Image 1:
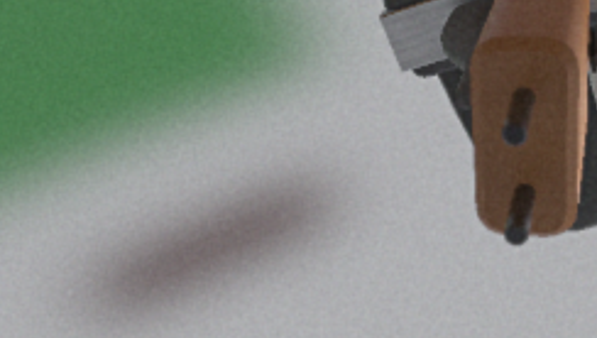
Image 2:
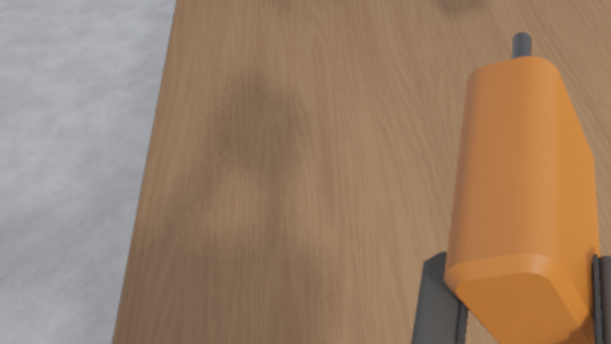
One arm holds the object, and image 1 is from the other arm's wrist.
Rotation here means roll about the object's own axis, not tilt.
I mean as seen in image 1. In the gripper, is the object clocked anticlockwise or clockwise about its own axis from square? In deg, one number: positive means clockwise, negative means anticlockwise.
19
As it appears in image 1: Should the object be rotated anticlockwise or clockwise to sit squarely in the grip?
Anticlockwise
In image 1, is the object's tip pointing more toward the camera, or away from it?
Toward
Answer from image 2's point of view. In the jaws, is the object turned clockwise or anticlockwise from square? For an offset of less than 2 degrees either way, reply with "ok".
Anticlockwise
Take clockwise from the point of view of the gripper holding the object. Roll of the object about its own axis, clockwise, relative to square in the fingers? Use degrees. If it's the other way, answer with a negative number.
-19
